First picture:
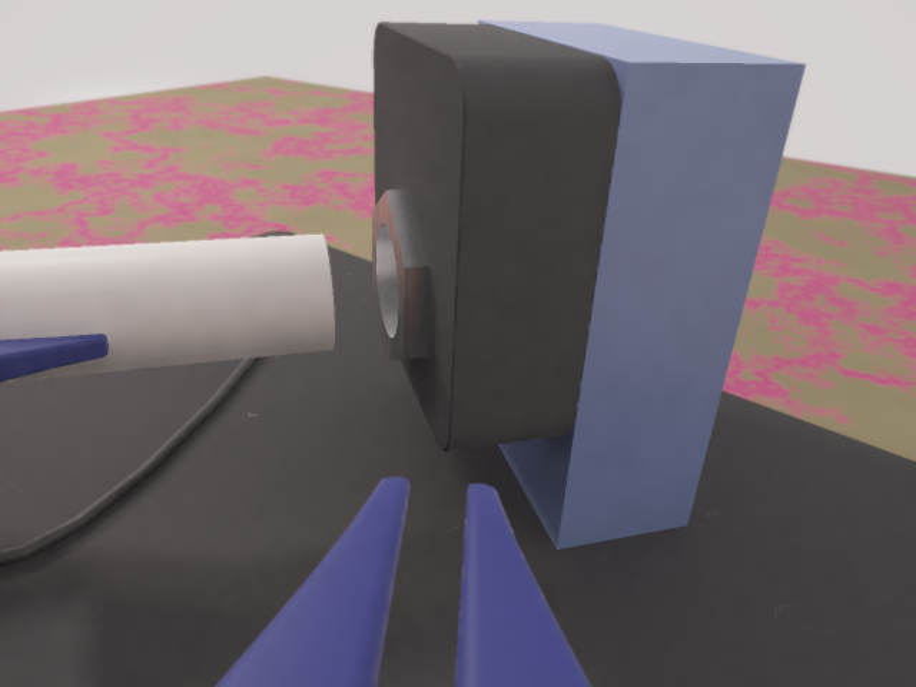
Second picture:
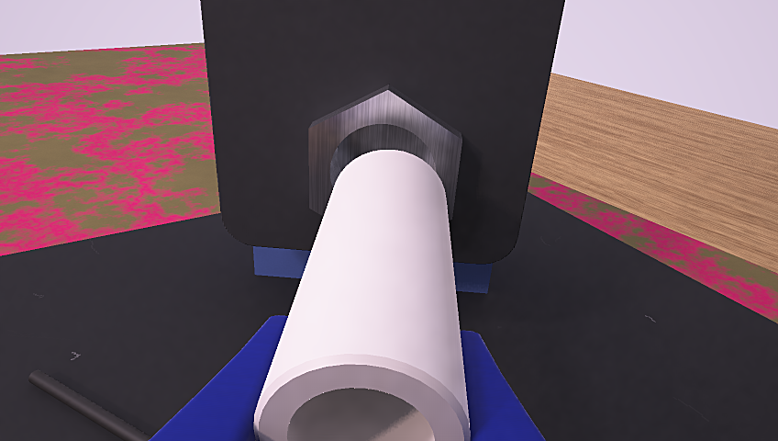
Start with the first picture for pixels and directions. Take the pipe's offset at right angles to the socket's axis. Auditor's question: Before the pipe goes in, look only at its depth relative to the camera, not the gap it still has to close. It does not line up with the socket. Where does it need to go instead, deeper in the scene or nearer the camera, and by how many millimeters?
Deeper in the scene, 2.4 mm
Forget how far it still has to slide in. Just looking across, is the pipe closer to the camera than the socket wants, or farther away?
closer
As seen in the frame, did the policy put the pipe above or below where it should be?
Below
